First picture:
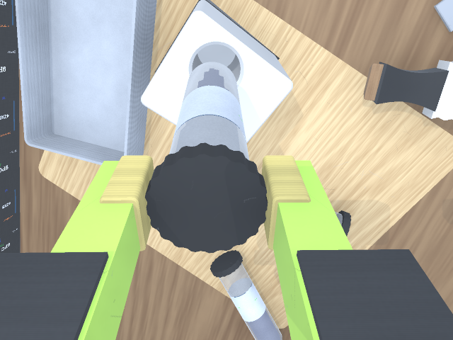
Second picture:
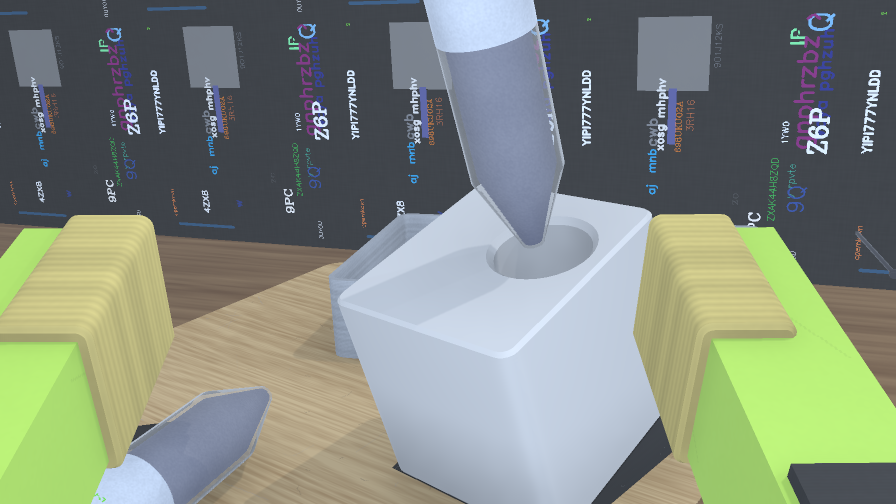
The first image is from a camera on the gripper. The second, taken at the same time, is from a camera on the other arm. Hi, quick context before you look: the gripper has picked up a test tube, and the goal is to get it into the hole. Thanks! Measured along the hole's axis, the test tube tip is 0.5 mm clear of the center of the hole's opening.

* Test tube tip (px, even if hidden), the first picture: (212, 74)
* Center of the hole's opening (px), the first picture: (216, 70)
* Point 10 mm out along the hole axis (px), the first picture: (216, 75)
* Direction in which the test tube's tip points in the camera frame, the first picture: [-0.02, -0.52, 0.85]
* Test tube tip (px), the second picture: (533, 242)
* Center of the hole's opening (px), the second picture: (541, 246)
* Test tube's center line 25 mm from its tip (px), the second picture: (517, 170)
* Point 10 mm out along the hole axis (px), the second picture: (535, 218)
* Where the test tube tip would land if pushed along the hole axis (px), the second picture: (533, 243)
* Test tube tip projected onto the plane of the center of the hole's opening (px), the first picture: (212, 74)
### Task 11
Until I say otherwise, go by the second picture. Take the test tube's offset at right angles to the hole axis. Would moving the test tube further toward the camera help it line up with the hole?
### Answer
Yes
